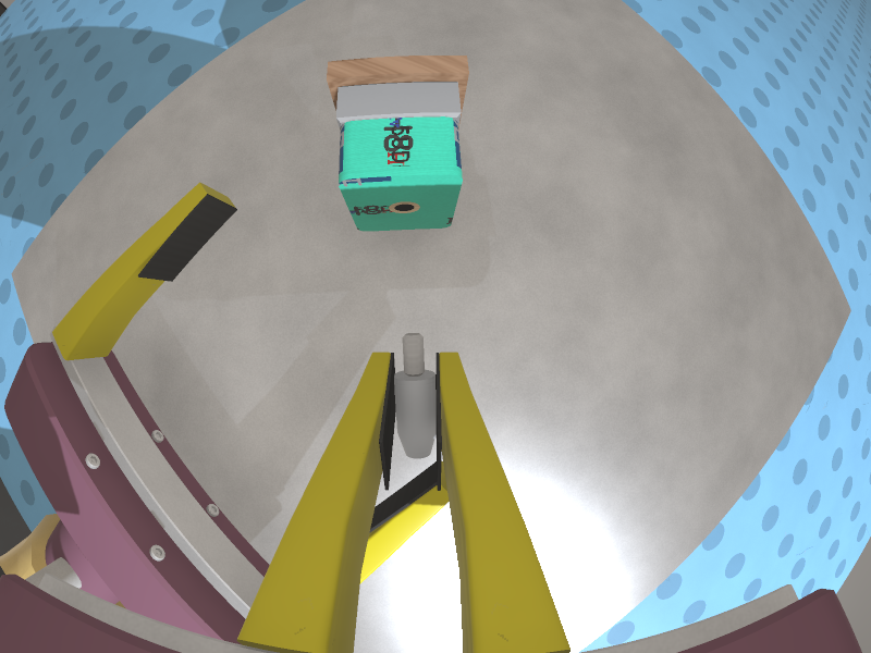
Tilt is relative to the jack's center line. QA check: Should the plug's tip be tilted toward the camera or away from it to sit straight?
The tip should be tilted 14.2° away from the camera.

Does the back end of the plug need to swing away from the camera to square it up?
No

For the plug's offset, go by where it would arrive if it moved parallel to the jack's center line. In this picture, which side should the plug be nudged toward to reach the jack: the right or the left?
It should be nudged toward the left.

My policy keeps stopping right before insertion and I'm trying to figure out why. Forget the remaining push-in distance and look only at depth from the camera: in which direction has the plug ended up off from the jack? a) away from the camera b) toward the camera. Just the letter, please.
b

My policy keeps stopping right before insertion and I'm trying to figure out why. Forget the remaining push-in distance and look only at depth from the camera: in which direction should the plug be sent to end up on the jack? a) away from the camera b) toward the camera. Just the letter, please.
a

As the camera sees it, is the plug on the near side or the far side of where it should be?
the near side
